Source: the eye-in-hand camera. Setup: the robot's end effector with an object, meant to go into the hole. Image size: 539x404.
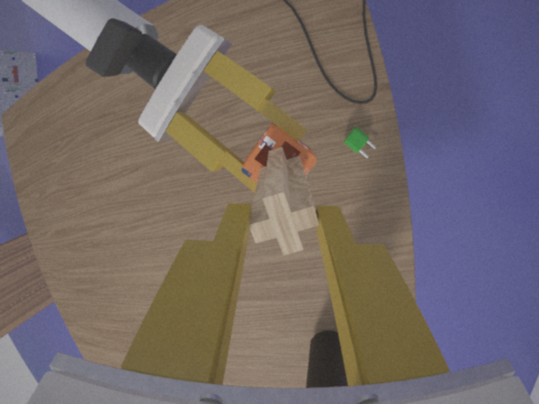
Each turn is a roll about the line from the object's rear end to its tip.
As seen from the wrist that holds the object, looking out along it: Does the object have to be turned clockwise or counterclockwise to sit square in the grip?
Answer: Clockwise

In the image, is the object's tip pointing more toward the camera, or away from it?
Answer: Away

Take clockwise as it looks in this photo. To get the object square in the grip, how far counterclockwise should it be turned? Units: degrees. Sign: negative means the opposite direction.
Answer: -19

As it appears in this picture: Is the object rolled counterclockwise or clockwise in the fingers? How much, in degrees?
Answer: Counterclockwise, 19°
